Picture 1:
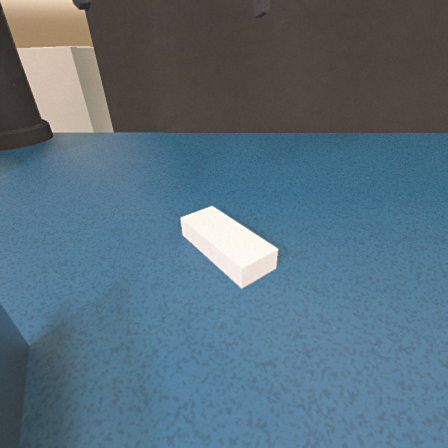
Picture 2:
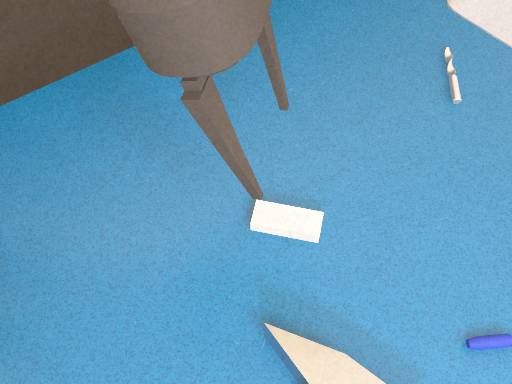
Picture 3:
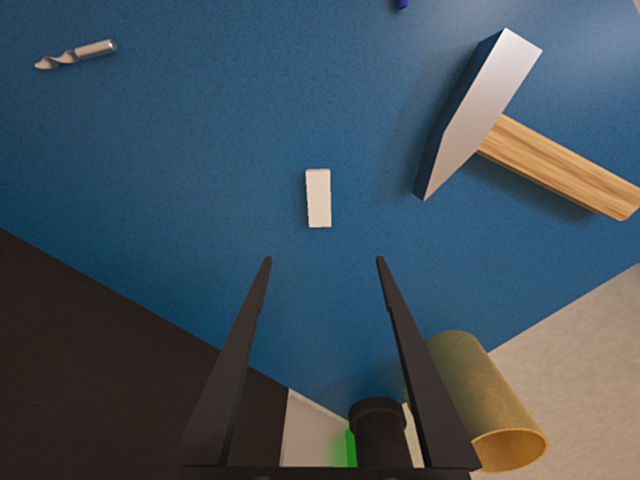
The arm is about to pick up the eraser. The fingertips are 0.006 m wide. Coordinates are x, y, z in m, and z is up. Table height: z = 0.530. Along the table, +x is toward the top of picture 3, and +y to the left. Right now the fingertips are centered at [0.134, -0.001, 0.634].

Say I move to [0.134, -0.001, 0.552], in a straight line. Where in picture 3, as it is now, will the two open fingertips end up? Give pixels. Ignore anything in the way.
[287, 216] and [359, 216]

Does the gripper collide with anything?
No
